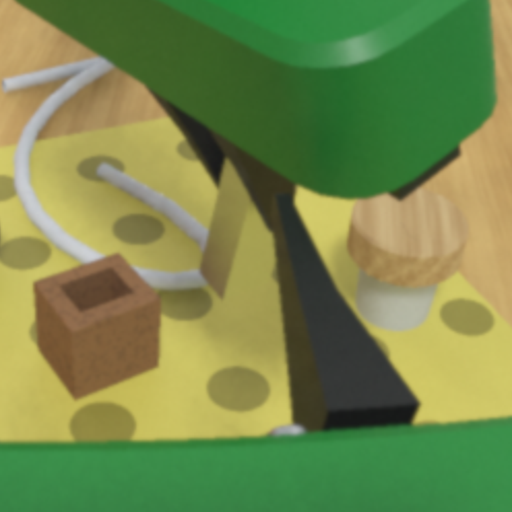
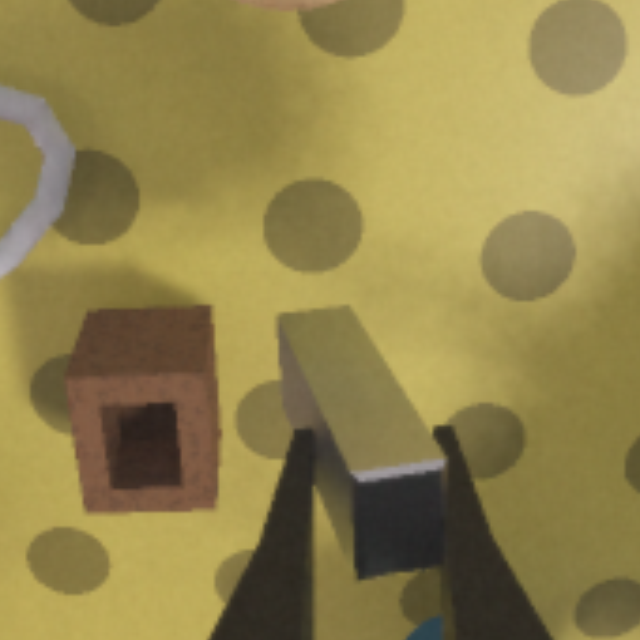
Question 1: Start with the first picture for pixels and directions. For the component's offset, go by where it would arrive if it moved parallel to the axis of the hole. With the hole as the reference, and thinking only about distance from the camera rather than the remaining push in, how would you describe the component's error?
Closer to the camera than the target
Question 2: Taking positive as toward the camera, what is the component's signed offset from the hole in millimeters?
+12.3 mm
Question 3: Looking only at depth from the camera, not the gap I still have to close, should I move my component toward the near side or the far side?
Toward the far side.
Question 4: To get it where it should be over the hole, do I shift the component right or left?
left
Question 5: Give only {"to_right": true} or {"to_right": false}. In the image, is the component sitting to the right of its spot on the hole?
{"to_right": true}
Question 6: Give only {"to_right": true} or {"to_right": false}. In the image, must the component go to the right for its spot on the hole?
{"to_right": false}
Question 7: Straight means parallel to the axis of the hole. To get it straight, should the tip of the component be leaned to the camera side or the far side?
Lean it 7° to the camera side.
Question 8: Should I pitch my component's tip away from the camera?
No.
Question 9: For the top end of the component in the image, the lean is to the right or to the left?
right
